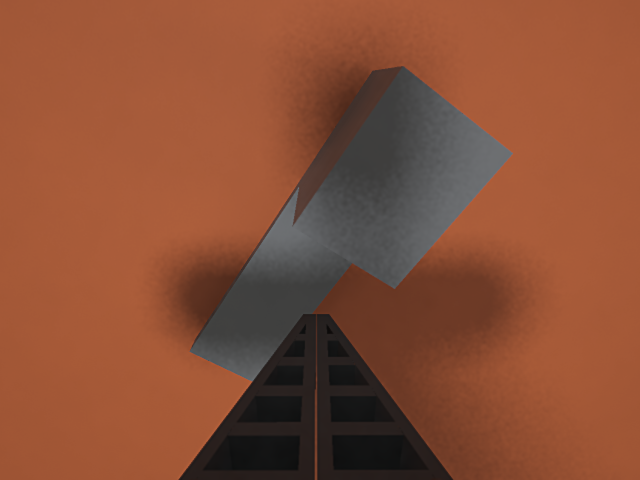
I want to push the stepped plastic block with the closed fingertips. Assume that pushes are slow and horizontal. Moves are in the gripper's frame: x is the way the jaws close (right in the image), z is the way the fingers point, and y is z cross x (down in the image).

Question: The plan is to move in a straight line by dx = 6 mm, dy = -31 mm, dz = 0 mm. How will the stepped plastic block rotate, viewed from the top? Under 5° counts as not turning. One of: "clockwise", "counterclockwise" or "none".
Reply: none

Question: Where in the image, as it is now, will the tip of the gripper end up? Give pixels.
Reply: (339, 227)
